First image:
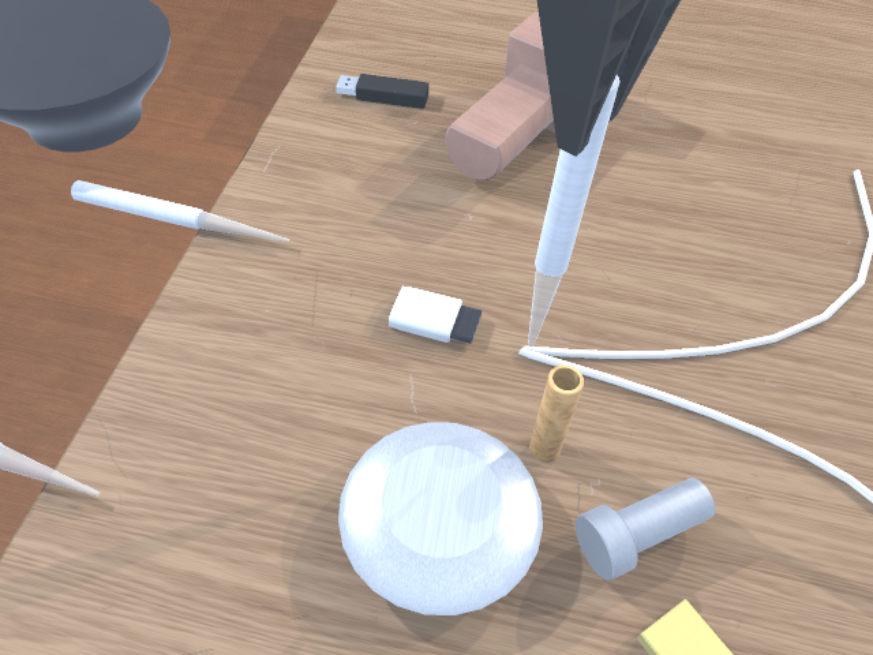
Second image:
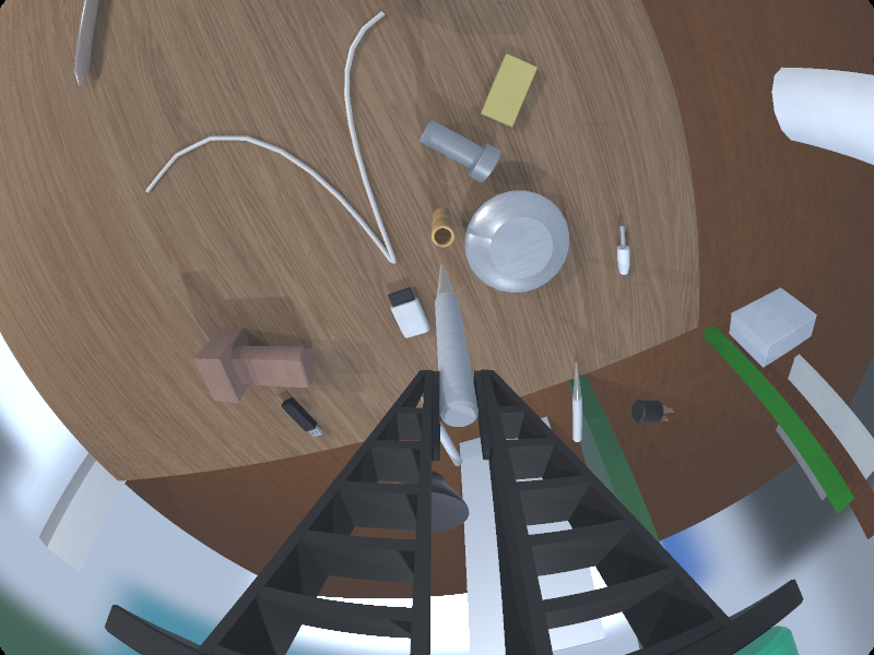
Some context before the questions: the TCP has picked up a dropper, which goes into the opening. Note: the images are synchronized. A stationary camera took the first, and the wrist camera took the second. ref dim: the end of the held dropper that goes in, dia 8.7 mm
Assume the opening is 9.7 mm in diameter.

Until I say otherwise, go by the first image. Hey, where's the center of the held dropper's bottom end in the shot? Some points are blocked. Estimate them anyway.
(529, 350)
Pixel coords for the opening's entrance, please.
(566, 379)
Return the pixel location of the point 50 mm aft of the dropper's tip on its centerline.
(552, 258)
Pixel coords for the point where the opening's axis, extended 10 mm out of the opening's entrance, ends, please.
(571, 362)
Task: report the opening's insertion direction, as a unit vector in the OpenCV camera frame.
[-0.04, 0.61, 0.79]
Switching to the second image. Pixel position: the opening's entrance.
(443, 236)
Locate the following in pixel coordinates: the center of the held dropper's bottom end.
(441, 265)
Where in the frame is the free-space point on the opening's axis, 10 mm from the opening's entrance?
(443, 242)
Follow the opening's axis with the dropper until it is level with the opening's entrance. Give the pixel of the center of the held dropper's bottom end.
(441, 263)
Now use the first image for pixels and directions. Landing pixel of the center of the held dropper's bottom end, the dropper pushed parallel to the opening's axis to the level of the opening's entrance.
(528, 355)
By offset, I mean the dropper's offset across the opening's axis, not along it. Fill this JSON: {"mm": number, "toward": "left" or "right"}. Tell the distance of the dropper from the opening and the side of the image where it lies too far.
{"mm": 15, "toward": "left"}
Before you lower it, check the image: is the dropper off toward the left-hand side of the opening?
Yes
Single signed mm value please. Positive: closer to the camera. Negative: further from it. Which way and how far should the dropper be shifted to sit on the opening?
6
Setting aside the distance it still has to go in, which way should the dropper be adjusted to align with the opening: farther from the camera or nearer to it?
Nearer
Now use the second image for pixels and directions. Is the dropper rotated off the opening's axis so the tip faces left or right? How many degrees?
Left, 2°
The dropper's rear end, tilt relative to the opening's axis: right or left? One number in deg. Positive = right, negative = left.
2
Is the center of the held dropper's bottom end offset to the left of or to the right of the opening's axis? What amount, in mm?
Left, 1 mm
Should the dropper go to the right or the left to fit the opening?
It should go to the right.
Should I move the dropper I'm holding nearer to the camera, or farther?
I should move it nearer.
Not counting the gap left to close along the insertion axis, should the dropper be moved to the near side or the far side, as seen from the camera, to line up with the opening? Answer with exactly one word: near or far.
near
